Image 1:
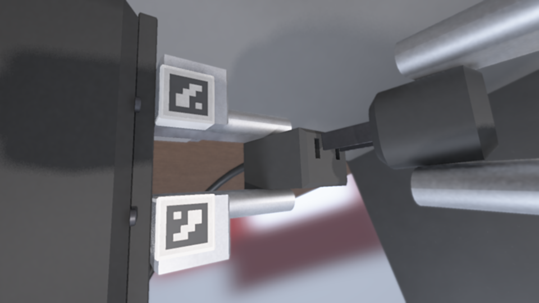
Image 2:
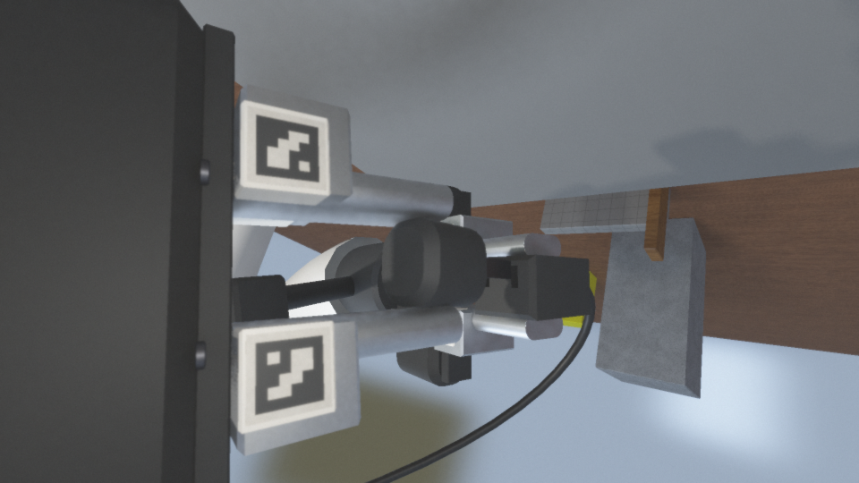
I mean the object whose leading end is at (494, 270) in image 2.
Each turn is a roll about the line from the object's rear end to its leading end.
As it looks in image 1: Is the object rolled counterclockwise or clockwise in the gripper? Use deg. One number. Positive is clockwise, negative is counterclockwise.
3
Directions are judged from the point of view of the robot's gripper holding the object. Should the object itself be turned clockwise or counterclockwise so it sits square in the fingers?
Counterclockwise
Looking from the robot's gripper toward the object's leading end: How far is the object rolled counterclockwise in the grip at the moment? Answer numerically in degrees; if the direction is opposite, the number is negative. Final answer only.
-3
